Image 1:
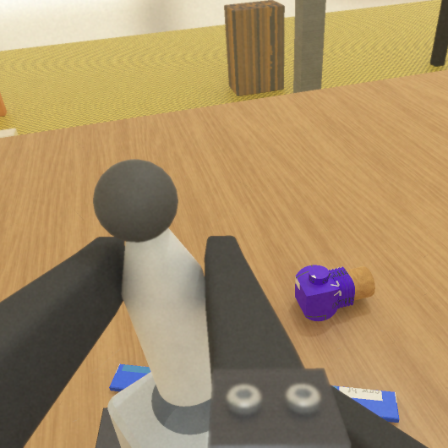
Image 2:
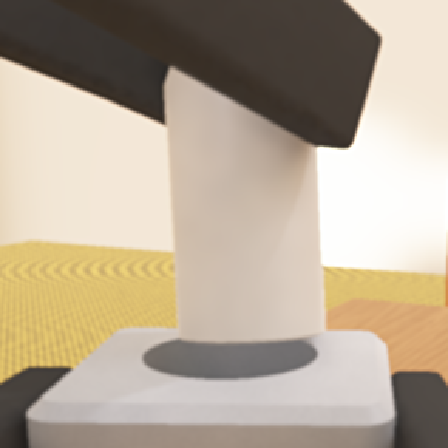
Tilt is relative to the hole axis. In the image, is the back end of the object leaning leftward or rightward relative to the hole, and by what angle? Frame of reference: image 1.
Leftward, 6°
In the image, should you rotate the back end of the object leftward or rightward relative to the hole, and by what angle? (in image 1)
Rightward, 6°
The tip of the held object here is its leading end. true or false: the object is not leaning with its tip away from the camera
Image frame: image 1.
true
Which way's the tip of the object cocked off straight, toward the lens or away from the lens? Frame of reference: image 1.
Toward
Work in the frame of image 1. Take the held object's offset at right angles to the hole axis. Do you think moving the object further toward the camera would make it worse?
No
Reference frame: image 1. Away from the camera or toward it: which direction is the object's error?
Away from the camera.
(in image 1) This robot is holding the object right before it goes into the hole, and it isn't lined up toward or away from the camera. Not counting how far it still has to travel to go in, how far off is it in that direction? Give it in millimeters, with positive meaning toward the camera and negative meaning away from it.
-6 mm
